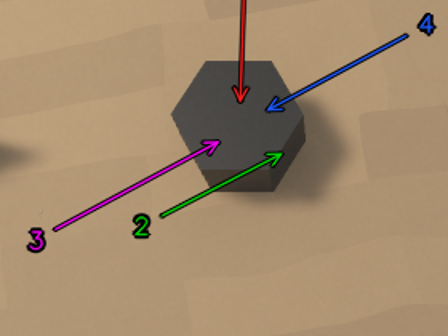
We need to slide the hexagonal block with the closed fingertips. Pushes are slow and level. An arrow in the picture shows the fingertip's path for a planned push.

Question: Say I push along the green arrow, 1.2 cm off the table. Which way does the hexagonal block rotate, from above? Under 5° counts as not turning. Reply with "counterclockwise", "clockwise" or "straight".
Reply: counterclockwise
